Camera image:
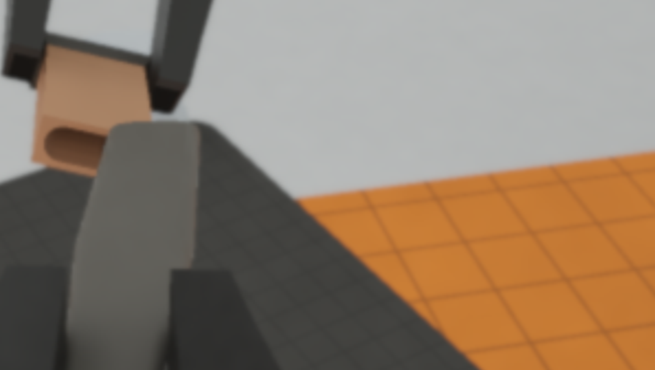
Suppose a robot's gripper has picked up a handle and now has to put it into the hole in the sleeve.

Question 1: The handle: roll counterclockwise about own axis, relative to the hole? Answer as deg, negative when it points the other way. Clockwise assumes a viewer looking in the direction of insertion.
18
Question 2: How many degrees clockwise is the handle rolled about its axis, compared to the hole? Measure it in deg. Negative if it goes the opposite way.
-18
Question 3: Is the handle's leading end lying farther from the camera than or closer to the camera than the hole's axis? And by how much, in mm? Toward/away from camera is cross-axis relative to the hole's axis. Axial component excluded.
Closer, 3.3 mm
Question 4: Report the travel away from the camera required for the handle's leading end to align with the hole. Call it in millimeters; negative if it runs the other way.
3.3
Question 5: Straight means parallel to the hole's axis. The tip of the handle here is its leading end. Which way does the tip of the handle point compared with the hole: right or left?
Right
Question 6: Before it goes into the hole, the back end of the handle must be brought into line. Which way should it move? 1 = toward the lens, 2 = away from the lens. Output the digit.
2
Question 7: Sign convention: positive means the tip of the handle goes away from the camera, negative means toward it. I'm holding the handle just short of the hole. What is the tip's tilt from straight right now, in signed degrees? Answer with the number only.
6
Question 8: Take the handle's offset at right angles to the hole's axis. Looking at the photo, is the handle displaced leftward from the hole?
No
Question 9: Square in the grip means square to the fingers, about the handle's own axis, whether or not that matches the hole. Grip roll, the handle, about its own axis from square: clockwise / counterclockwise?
Counterclockwise
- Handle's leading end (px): [155, 128]
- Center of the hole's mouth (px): [92, 151]
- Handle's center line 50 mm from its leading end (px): [134, 246]
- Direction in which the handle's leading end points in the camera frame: [0.09, -0.25, 0.96]
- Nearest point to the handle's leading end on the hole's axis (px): [92, 152]
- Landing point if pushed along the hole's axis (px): [154, 127]
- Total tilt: 9 degrees
